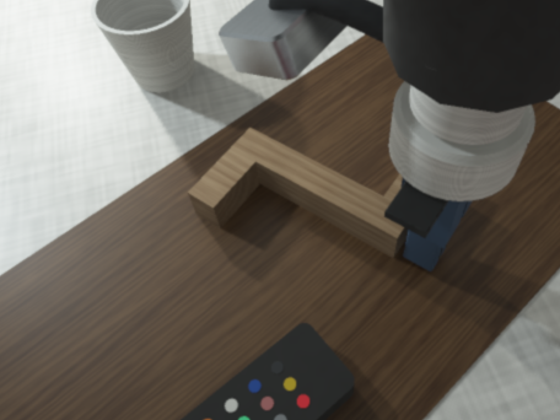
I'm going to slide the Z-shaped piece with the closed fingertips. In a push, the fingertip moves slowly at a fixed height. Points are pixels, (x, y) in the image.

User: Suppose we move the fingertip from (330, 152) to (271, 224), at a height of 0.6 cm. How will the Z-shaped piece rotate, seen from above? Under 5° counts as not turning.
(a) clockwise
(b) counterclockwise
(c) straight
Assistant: b

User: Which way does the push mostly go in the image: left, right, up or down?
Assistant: down
